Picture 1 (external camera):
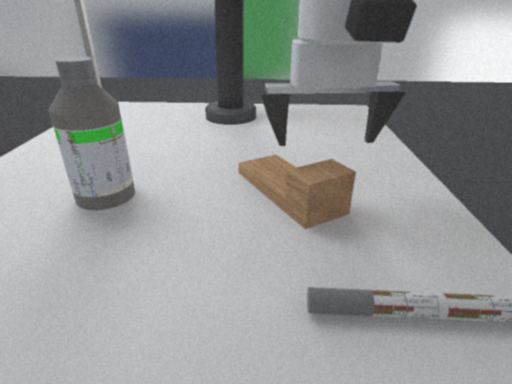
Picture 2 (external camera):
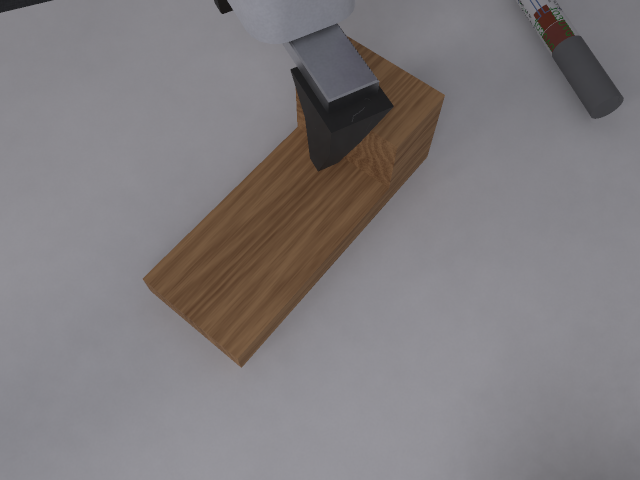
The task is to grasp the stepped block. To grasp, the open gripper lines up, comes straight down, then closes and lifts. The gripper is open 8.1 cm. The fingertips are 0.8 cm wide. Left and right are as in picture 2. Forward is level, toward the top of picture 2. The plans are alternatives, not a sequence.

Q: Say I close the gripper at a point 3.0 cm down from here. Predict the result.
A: The fingers miss it, and close on air.

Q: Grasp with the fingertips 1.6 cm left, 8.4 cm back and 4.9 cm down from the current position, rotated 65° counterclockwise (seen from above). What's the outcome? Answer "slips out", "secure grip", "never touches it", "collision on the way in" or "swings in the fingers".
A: slips out

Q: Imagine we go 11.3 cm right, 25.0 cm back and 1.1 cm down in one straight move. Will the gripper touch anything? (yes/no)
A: yes
